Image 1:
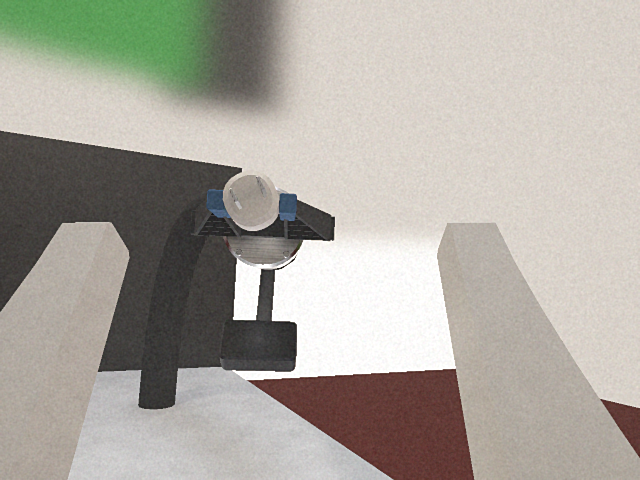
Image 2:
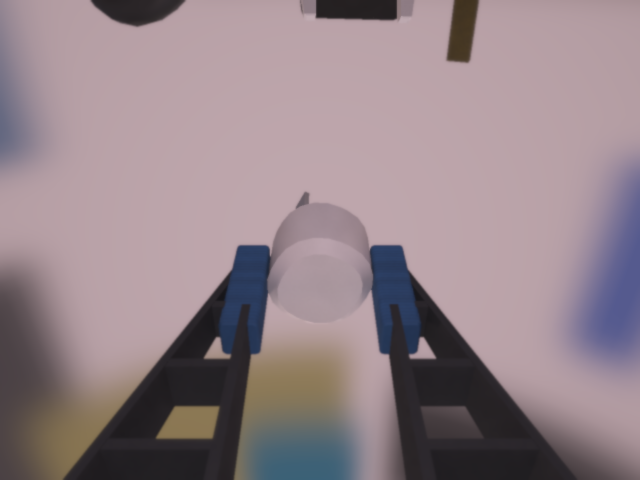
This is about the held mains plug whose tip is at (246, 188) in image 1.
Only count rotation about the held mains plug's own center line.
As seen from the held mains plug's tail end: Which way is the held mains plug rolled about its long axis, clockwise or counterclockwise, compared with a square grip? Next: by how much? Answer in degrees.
28 degrees clockwise
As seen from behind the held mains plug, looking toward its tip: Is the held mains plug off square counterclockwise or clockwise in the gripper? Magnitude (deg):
28 degrees clockwise
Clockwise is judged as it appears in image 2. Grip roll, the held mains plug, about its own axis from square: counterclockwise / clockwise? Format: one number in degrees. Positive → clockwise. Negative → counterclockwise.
28
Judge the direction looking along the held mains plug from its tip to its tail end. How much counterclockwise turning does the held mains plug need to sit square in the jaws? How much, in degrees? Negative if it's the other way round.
-28
